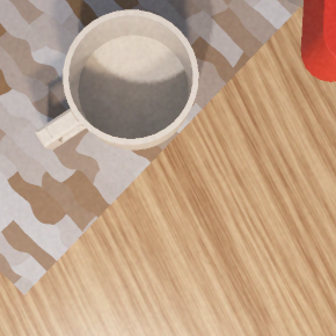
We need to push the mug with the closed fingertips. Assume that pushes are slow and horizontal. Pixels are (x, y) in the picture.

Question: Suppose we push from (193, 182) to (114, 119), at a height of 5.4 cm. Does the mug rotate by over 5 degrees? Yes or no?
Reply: Yes
